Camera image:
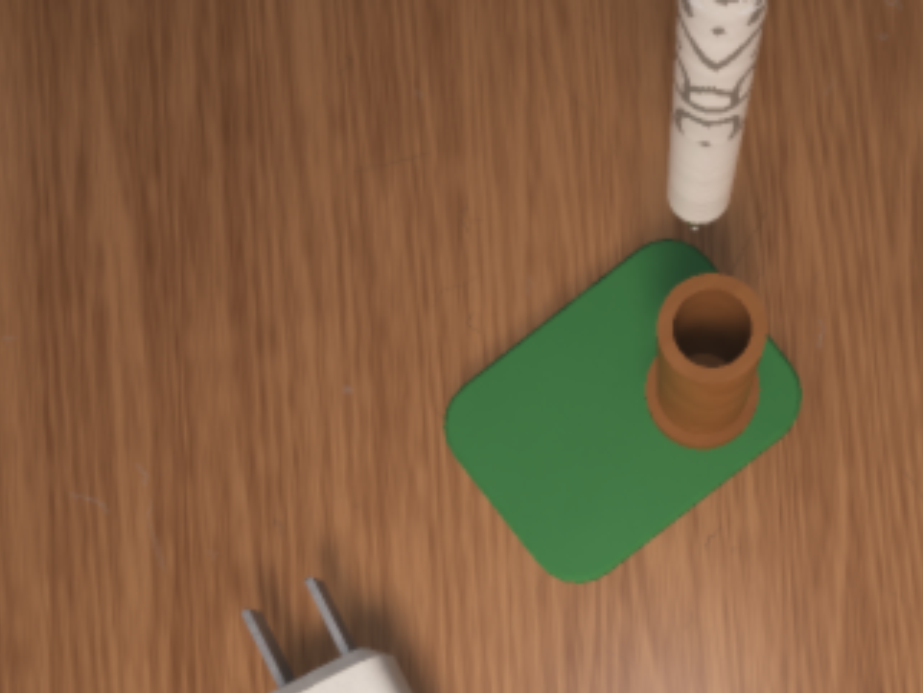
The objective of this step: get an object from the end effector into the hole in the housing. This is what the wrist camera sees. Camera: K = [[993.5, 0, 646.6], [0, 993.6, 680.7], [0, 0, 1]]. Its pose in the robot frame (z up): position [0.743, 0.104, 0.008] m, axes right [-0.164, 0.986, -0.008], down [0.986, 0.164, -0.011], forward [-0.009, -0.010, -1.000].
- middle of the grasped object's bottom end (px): (694, 227)
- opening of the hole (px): (712, 328)
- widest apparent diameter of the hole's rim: 79 px
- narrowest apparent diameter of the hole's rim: 78 px
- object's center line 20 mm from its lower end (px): (702, 159)
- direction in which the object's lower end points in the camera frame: [-0.01, -0.02, 1.00]
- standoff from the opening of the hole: 1.2 mm
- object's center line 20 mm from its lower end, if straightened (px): (700, 155)
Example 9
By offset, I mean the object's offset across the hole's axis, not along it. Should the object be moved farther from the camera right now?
No
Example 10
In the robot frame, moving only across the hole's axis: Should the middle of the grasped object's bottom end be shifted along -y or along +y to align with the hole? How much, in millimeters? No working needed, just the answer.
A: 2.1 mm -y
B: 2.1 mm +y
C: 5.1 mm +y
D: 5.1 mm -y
C
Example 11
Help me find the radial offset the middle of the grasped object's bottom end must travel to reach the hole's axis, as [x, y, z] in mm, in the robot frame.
[14.2, 5.1, 0.0]
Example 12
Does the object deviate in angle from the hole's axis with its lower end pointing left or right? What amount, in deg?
1 degree left
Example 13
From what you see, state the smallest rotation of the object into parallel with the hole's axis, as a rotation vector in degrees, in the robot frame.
[1, -2, 0]
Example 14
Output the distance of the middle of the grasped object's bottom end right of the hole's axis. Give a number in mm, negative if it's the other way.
-4.4
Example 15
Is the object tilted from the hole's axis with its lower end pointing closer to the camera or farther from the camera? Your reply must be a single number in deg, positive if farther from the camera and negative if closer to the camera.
+2
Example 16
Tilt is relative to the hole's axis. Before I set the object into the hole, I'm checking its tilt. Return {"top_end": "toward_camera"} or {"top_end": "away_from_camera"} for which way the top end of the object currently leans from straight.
{"top_end": "toward_camera"}
